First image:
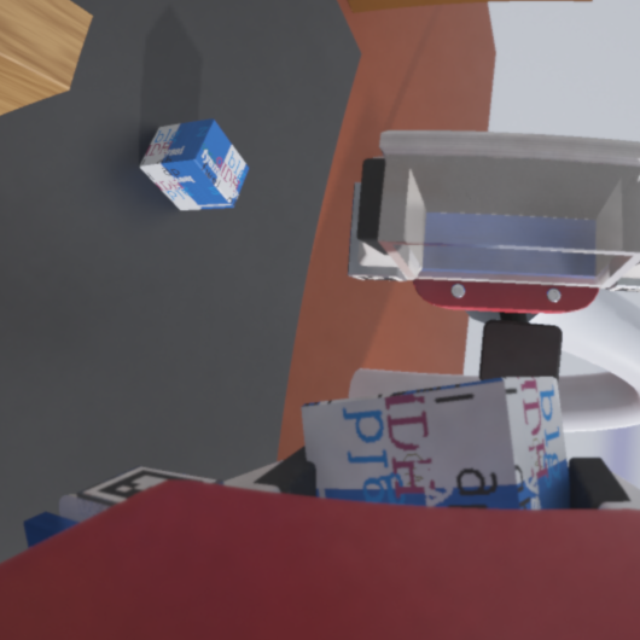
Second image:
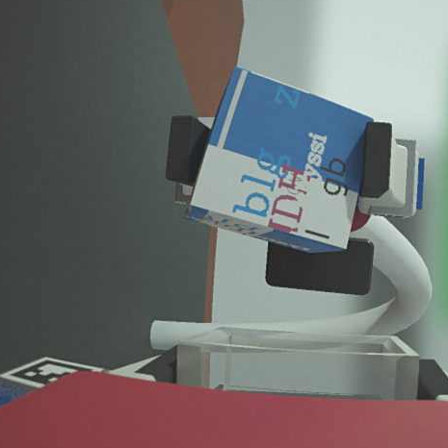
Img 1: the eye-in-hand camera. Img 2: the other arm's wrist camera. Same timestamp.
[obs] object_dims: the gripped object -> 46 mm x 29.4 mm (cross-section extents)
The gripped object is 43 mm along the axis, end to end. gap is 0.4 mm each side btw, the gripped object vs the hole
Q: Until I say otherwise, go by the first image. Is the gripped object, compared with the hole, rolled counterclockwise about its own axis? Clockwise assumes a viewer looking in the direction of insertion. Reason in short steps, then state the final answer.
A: Across its leading end, its midline runs from (347, 401) to (530, 377)
Matched to the hole, that would run from (327, 402) to (536, 378)
So it's rolled about 24° counterclockwise
So: yes
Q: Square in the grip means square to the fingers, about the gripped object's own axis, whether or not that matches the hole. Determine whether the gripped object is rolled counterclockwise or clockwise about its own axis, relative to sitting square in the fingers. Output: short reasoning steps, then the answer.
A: Across its leading end, its midline runs from (347, 401) to (530, 377)
Square in the fingers, that would run from (327, 402) to (536, 378)
So it's rolled about 24° counterclockwise
So: counterclockwise
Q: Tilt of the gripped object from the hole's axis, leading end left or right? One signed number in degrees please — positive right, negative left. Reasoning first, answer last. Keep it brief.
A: Leading end at (429, 391)
20 mm back along its center line: (441, 486)
If it were straight, that would be at (425, 485)
The difference has a component of 16.4 px right
At about 4.8 px/mm, that's 16.4 / 4.8 = 3.4 mm
Its back end leans asin(3.4 / 20) = 10° that way, so its leading end points left
So: -10
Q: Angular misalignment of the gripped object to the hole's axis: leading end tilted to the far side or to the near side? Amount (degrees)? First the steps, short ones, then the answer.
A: Leading end at (429, 391)
20 mm back along its center line: (441, 486)
If it were straight, that would be at (425, 485)
The difference has a component of 0.9 px to the near side
At about 0.97 px/mm, that's 0.9 / 0.97 = 0.9 mm
Its back end leans asin(0.9 / 20) = 3° that way, so its leading end points to the far side
So: 3° to the far side
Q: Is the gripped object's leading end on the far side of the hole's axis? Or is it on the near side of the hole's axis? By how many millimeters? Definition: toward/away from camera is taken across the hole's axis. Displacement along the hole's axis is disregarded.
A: 12.4 mm to the near side
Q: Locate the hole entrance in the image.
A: (511, 267)
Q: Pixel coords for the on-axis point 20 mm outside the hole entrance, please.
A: (507, 351)
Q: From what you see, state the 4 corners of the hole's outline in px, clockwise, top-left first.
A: (402, 247), (622, 257), (596, 283), (421, 275)
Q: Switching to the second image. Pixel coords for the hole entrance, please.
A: (302, 340)
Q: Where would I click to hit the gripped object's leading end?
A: (259, 233)
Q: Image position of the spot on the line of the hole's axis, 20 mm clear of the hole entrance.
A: (306, 266)
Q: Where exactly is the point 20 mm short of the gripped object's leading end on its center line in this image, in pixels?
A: (274, 172)
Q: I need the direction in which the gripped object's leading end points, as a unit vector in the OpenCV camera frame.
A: [-0.22, 0.96, -0.15]
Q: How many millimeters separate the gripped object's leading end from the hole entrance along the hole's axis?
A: 30.0 mm
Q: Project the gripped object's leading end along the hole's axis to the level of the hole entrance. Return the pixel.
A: (253, 331)
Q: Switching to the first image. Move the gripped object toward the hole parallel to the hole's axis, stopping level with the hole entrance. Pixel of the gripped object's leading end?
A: (438, 250)
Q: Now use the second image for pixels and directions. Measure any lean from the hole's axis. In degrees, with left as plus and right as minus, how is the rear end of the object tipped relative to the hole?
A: -10°
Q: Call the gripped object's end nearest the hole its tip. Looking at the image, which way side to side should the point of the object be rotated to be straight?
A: Right
